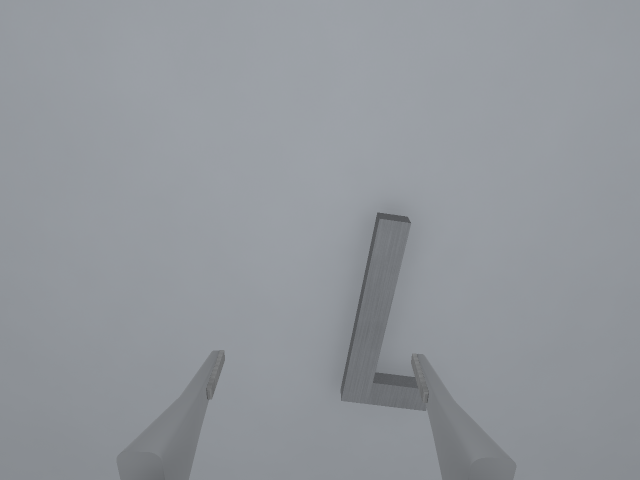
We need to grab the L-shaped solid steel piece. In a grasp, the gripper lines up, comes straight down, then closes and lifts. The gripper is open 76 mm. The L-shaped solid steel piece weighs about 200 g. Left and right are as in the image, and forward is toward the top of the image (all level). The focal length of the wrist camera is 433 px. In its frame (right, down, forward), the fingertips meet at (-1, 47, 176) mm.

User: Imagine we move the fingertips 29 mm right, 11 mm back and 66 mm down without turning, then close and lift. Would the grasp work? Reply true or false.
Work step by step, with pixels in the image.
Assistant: Open fingertips: (303, 296) and (439, 298)
Their height above the table: 6 mm
Way in: clear.
The fingers overlap it by 4 mm from their tips.
Width at the pads: 16 mm
Once gripped, the pads press on it about 5° from head-on.
Weight: about 200 g
Center of mass: (378, 334), 25 mm horizontally from the middle of where it's gripped
The pads can hold that.
Answer: true

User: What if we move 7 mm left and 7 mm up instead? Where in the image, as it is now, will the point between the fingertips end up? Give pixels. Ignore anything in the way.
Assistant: (299, 367)

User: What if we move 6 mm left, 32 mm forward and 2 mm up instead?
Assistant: (303, 290)

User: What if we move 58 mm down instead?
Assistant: (319, 287)
